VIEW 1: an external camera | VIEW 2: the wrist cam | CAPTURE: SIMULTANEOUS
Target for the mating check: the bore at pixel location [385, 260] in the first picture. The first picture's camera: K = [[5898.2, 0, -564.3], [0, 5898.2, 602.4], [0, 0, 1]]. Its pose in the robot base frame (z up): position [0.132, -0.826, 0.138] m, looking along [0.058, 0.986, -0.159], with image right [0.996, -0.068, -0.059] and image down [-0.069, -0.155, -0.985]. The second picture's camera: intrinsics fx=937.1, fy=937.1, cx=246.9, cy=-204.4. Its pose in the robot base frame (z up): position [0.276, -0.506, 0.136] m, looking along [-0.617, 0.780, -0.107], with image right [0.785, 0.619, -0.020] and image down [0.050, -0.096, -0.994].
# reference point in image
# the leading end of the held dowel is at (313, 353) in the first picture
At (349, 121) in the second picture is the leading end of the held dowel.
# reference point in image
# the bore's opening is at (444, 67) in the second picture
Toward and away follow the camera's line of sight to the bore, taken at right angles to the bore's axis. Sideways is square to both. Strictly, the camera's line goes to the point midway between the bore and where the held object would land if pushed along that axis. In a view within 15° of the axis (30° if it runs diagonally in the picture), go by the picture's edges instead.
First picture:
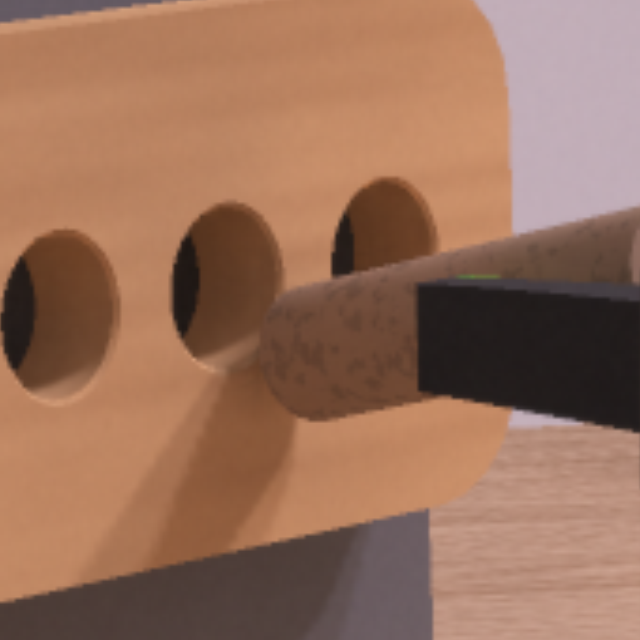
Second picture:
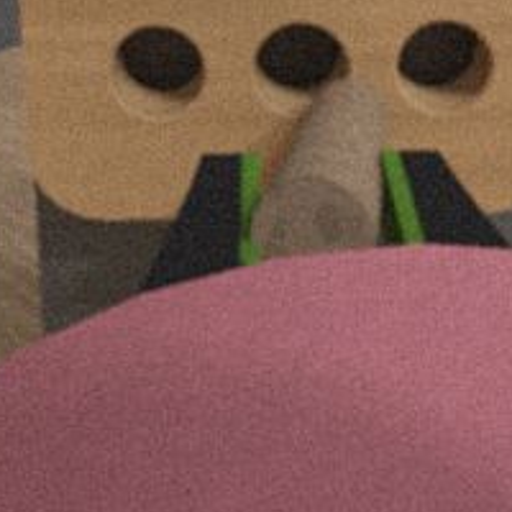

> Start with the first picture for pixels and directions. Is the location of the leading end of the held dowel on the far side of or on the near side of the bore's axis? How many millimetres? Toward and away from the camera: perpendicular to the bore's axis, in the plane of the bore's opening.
Near side, 10.9 mm

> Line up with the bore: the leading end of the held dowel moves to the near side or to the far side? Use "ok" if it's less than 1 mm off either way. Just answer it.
Far side

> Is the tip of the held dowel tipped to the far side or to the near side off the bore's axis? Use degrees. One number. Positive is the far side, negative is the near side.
+12

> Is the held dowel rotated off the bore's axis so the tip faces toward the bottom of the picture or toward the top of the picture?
Down

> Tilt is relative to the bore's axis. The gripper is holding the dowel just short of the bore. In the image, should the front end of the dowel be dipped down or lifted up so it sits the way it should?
up

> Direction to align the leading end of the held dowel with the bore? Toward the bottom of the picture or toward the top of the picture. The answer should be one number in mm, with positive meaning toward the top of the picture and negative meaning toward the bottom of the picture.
+6.9

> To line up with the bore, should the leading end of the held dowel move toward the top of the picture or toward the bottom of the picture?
Up
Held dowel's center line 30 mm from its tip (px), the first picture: (597, 291)
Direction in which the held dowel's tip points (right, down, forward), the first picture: [-0.50, 0.10, 0.86]
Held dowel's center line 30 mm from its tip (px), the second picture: (323, 203)
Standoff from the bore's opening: 2.9 mm
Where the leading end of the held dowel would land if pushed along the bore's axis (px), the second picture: (347, 110)
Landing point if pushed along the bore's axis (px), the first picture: (282, 351)
